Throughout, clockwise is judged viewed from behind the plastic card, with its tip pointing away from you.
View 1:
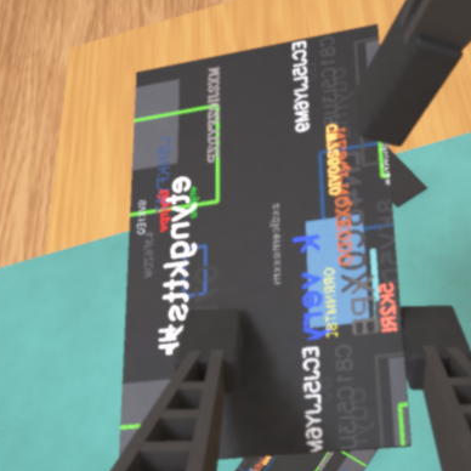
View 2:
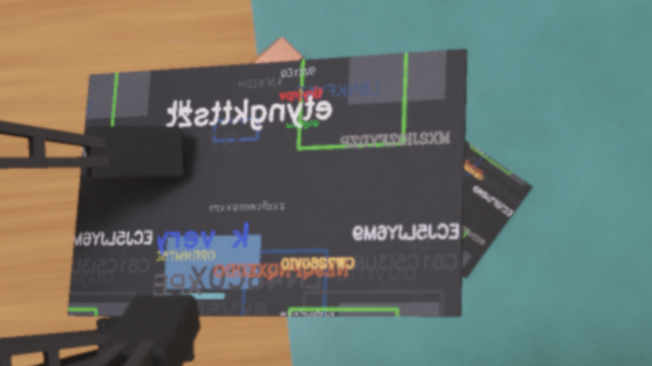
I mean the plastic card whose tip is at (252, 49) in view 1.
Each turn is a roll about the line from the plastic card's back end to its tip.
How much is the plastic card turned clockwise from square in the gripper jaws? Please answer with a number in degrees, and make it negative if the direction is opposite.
-15
